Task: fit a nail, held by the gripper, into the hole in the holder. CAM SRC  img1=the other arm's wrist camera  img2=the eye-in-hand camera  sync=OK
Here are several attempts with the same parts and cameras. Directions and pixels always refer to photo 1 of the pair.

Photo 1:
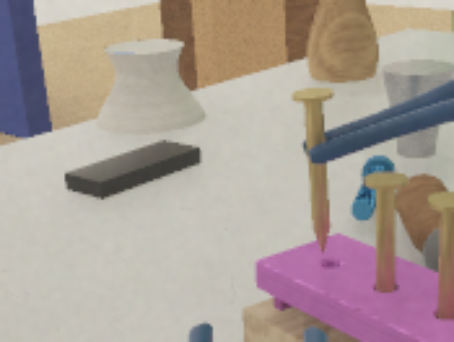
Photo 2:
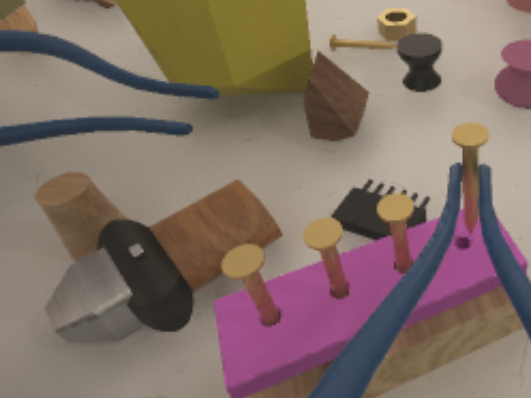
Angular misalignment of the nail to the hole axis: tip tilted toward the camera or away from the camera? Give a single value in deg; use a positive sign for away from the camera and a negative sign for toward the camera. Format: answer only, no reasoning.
+0.8

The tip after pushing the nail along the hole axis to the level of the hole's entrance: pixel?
[323, 260]

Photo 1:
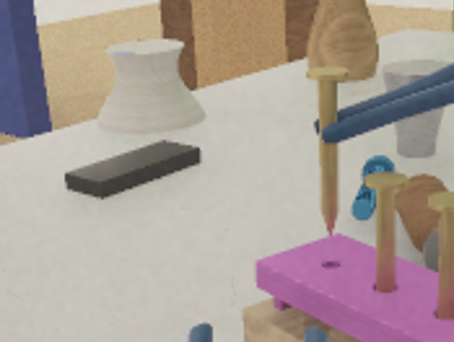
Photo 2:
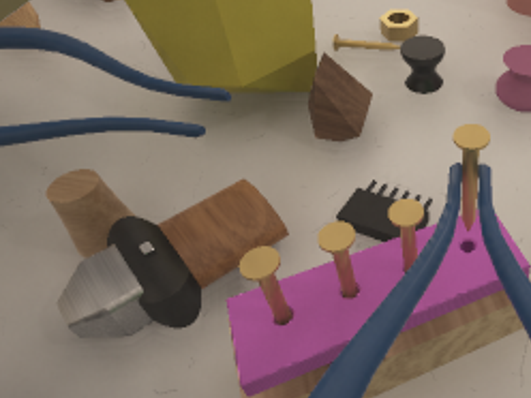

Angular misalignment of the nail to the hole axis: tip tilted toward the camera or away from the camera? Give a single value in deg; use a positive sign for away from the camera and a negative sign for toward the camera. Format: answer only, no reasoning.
0.0

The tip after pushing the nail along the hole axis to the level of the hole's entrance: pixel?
[330, 263]
